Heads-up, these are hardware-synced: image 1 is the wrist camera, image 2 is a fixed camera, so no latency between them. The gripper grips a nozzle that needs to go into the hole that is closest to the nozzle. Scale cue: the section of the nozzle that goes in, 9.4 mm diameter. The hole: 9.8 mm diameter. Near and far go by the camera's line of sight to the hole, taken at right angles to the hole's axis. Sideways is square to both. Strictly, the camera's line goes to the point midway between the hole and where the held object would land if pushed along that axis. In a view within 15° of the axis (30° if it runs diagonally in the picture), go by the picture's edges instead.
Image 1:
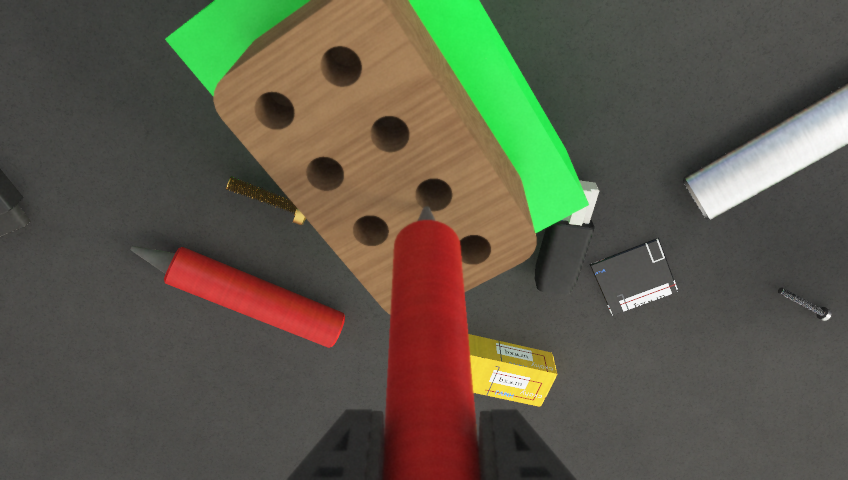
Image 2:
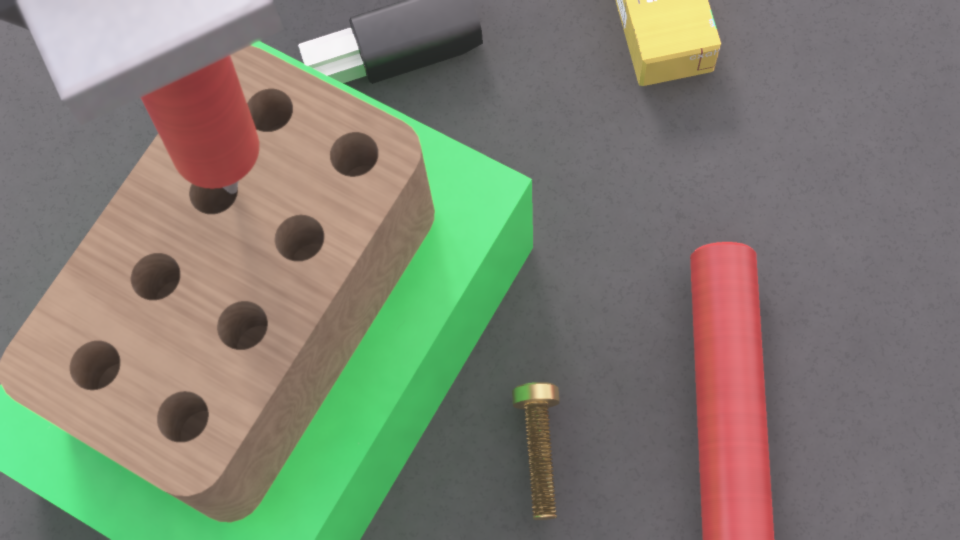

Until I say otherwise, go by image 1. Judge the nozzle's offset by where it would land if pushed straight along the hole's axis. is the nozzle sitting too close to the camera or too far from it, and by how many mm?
too far from the camera, 3.6 mm
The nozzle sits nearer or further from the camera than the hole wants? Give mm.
Further, 3.6 mm.
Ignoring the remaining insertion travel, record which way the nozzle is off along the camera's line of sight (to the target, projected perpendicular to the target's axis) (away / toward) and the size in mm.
Away, 3.6 mm
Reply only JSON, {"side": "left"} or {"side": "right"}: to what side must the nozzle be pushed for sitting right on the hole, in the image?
{"side": "right"}
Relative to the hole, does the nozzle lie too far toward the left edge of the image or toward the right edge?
It lies too far toward the left edge.
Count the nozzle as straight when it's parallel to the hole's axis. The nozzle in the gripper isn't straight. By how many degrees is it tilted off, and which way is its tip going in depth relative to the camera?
3.6°, tip toward the camera
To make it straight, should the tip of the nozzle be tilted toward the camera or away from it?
The tip should be tilted 3.6° away from the camera.
